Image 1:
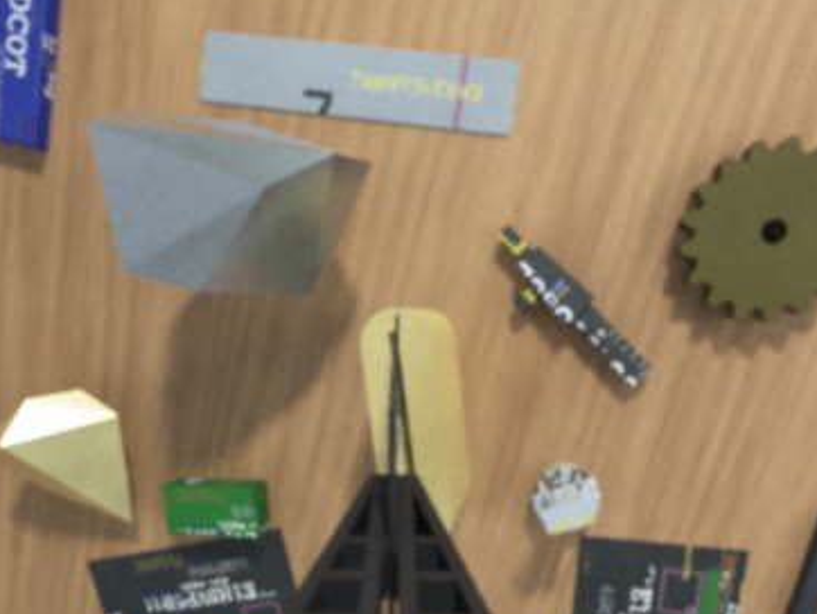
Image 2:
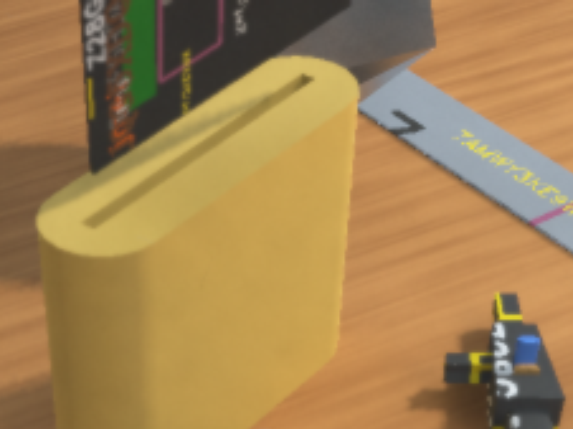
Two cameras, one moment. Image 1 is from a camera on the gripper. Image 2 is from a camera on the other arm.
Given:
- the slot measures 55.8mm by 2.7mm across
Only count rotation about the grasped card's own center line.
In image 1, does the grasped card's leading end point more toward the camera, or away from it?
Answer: away
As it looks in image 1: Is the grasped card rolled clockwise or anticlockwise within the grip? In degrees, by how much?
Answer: 0.0 degrees
